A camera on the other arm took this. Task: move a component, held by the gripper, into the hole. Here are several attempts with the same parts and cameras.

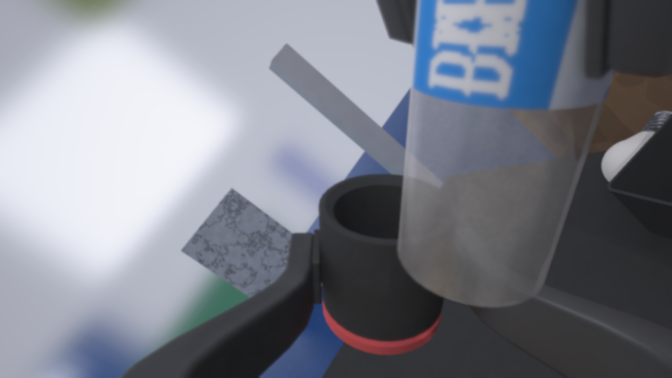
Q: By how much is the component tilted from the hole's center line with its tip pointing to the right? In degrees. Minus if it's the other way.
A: 0.0

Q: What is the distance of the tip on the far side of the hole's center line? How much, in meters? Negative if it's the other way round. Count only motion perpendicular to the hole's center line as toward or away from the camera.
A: -0.0209

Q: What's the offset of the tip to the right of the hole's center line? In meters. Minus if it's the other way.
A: 0.0180

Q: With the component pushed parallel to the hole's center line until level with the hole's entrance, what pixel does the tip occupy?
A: (465, 267)

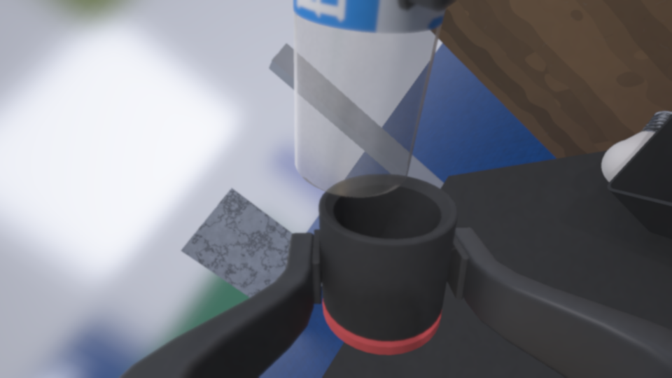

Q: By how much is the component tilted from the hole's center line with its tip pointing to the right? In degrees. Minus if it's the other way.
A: -5.4

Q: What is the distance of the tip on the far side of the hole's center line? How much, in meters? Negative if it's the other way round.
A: -0.0037

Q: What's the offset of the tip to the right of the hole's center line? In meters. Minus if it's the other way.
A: -0.0088

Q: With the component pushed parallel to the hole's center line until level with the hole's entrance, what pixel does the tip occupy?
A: (351, 208)

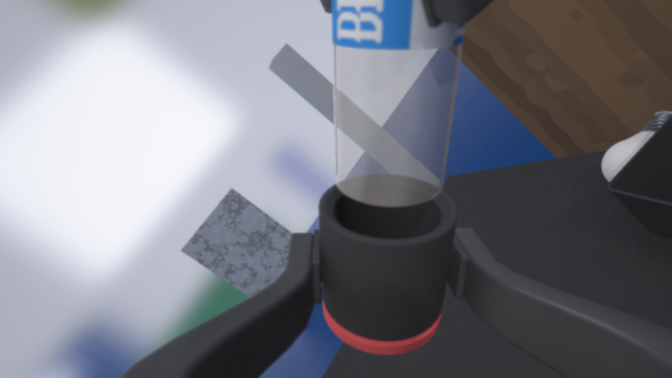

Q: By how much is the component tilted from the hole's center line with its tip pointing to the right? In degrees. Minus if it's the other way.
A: 0.0

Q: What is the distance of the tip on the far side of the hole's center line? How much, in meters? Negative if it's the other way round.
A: 0.0000

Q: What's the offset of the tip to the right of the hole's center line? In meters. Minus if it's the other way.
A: 0.0000

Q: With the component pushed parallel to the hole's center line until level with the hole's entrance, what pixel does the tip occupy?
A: (386, 202)

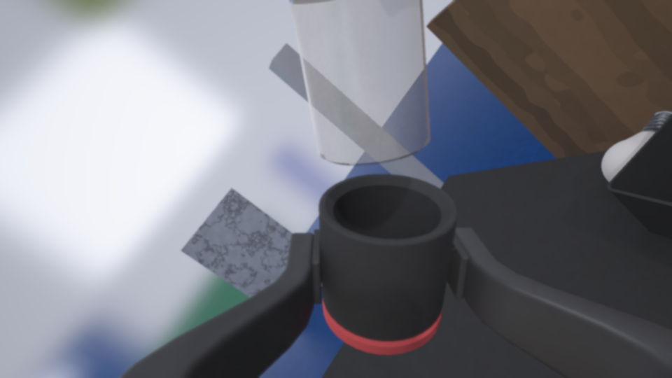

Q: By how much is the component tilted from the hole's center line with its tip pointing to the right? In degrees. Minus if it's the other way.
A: 8.7

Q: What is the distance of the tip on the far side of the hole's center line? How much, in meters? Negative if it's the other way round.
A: -0.0007

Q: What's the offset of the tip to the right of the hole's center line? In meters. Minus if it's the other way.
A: -0.0038

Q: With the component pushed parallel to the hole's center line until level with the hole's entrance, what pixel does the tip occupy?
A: (371, 203)

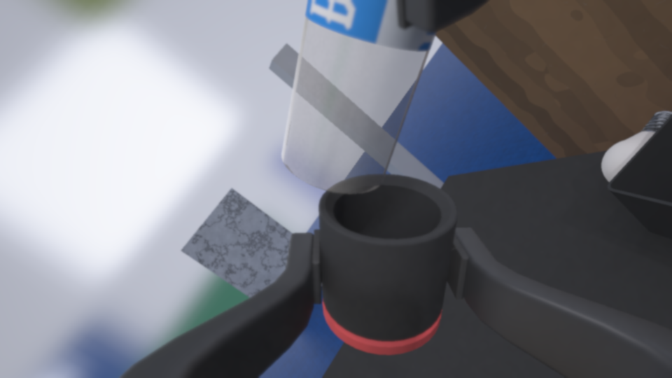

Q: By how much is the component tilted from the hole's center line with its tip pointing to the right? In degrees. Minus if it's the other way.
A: -14.3

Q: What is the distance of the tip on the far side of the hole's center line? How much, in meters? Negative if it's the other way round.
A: 0.0023

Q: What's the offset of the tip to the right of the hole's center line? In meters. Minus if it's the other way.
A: -0.0136

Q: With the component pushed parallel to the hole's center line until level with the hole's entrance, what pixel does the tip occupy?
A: (333, 197)

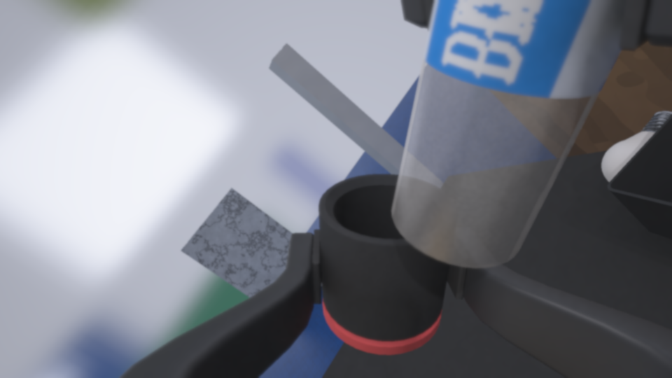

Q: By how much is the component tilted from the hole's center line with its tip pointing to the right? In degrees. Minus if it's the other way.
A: -6.7

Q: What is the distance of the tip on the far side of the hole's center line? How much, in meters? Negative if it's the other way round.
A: -0.0130

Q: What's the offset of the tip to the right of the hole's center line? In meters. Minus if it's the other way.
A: 0.0151

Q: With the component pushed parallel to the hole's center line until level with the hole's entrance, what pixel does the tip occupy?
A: (450, 240)

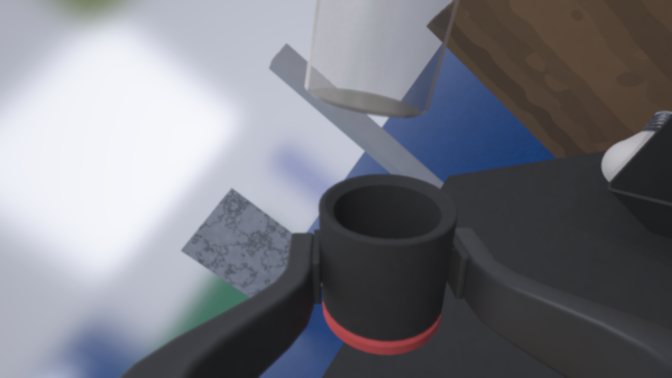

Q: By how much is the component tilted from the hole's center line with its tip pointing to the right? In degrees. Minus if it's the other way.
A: -10.2

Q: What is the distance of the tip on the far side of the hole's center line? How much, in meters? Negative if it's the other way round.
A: -0.0043

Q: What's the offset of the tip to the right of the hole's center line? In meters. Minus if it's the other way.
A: -0.0058

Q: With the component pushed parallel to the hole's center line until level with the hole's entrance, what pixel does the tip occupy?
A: (363, 210)
